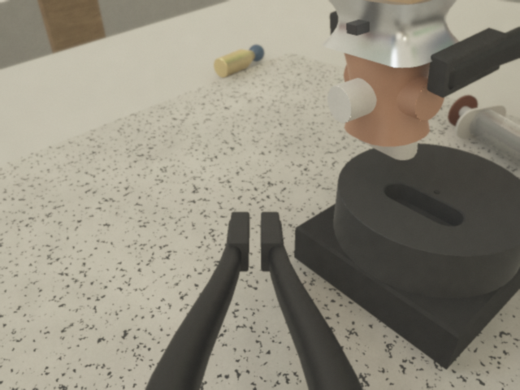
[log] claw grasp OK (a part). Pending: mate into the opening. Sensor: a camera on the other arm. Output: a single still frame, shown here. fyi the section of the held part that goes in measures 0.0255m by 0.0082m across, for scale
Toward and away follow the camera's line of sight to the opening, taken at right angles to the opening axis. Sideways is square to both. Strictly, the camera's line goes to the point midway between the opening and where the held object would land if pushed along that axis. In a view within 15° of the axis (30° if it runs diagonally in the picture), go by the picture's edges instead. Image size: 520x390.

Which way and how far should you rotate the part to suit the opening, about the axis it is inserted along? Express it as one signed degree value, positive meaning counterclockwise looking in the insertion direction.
+11°
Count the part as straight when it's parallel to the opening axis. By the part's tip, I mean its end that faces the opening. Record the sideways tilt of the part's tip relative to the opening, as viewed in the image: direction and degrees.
Right, 7°
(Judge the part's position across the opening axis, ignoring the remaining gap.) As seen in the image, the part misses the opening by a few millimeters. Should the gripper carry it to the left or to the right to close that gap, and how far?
To the right, 15.7 mm
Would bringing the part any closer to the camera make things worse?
No
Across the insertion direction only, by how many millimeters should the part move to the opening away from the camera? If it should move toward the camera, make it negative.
-11.1 mm
